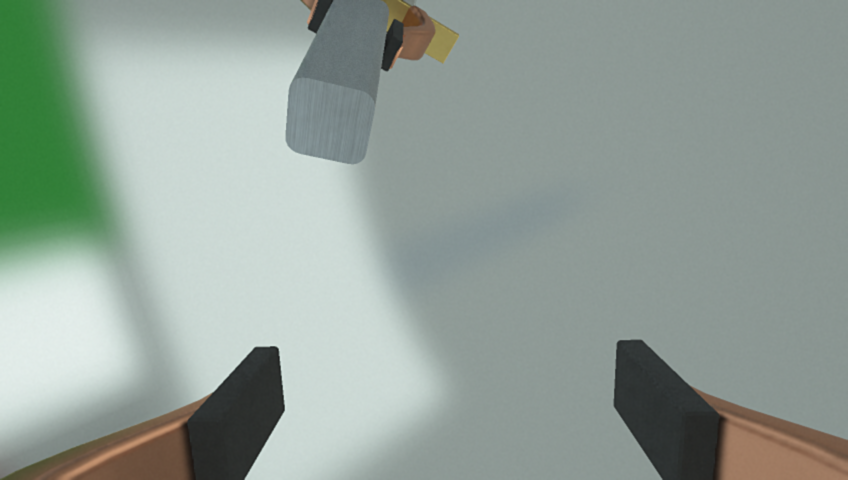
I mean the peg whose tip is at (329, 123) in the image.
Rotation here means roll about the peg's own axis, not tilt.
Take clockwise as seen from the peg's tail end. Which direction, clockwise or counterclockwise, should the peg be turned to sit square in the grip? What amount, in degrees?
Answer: 15 degrees counterclockwise
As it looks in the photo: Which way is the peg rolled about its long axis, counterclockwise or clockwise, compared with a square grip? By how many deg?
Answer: 15 degrees counterclockwise
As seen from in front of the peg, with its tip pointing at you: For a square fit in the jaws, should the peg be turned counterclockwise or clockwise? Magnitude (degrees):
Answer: 15 degrees clockwise
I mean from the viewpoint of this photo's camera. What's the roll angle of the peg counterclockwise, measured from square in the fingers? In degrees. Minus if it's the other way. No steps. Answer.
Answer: 15
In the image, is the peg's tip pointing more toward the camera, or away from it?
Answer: Toward
